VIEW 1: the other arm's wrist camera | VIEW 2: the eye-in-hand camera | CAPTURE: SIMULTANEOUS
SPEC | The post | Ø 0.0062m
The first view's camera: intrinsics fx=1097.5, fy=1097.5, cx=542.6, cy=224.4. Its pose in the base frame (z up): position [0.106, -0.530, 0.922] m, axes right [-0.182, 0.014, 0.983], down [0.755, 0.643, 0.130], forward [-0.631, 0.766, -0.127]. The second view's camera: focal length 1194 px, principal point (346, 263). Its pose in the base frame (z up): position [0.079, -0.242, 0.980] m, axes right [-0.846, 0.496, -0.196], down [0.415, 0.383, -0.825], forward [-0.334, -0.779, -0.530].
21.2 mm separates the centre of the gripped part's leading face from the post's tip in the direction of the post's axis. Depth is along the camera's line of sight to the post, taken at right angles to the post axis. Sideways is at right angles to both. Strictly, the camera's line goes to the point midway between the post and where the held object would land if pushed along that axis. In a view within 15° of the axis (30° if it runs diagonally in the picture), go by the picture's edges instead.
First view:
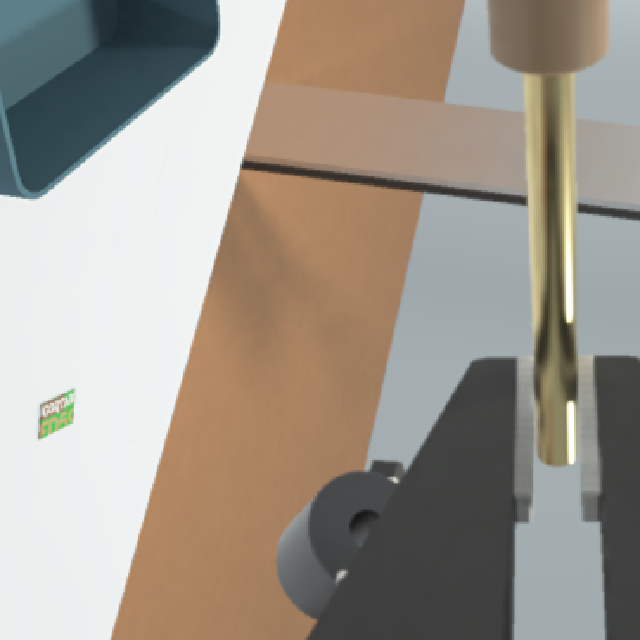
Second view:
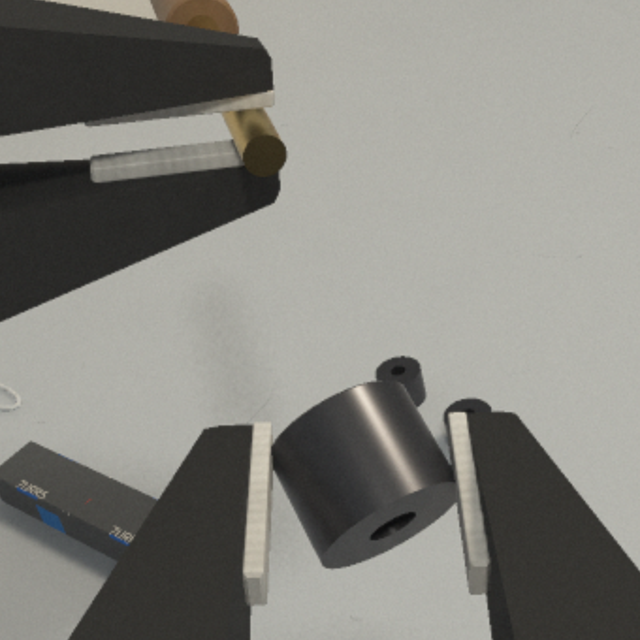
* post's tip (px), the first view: (557, 451)
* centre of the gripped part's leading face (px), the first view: (368, 529)
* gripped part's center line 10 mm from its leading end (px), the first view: (346, 551)
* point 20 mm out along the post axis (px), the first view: (559, 540)
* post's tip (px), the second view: (265, 155)
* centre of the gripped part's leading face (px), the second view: (337, 423)
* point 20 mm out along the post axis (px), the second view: (293, 213)
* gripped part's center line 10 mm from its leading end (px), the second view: (371, 487)
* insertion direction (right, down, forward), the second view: [-0.24, -0.43, 0.87]
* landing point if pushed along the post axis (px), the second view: (304, 346)
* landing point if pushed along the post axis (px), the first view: (353, 436)

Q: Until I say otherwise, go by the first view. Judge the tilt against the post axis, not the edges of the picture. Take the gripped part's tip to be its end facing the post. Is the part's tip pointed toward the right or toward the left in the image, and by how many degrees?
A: Toward the right, 28°

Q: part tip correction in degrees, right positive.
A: -28

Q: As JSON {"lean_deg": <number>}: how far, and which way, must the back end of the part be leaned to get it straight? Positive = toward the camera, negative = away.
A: {"lean_deg": 21}

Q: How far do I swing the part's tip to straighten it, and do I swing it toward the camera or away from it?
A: 21°, away from the camera

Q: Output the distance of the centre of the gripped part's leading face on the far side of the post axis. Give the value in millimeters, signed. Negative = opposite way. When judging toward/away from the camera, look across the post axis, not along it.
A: 8.0

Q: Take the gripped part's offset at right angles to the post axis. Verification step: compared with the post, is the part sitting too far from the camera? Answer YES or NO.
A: YES

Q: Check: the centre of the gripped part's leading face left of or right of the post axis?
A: left

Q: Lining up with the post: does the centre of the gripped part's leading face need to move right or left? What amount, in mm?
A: 30.4 mm right
